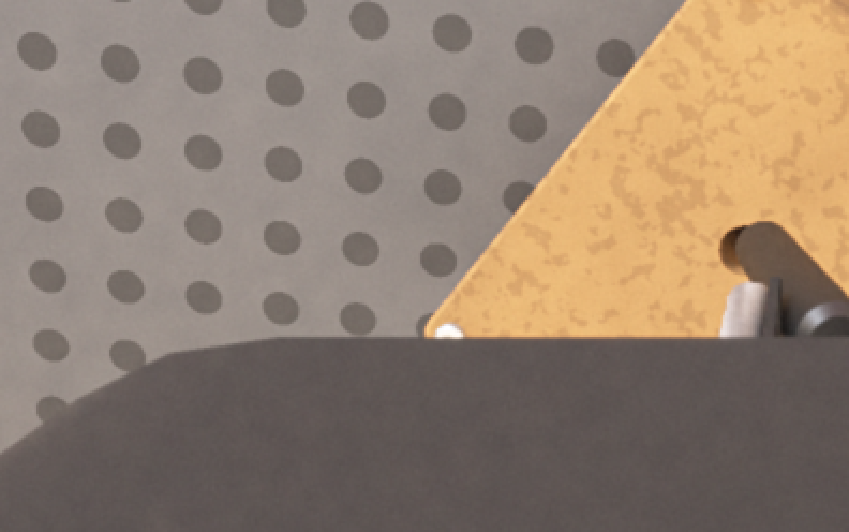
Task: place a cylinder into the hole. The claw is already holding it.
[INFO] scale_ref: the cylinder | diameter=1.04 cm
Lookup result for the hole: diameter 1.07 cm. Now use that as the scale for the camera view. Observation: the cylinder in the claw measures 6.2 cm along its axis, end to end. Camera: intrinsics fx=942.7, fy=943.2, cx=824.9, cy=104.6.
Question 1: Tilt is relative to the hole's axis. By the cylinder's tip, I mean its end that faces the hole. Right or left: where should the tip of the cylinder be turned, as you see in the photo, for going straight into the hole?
right
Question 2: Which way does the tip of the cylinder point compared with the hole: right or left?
Left
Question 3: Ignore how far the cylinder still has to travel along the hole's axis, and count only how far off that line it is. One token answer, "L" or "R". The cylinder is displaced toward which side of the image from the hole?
R
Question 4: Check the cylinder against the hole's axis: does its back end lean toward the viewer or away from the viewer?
toward
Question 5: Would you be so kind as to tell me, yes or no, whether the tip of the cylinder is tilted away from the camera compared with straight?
Yes
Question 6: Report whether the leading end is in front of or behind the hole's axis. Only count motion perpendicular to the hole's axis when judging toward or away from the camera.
in front
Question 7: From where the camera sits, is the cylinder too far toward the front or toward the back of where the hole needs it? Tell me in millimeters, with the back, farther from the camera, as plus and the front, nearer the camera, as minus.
-5.8 mm
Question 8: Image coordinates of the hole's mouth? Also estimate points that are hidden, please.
[745, 250]
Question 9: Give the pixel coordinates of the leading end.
[762, 247]
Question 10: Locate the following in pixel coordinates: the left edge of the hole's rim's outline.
[719, 246]
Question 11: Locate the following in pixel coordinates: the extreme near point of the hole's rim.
[750, 226]
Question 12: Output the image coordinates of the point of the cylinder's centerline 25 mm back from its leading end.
[785, 277]
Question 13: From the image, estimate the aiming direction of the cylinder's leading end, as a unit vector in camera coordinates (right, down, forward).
[-0.21, -0.05, 0.98]
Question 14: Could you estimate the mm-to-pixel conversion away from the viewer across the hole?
4.7
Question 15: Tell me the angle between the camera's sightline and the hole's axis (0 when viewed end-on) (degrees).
23
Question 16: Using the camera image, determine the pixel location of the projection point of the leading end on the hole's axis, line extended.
[741, 272]
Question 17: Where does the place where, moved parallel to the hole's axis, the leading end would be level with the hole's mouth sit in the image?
[766, 226]
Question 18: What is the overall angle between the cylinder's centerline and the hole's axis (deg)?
16
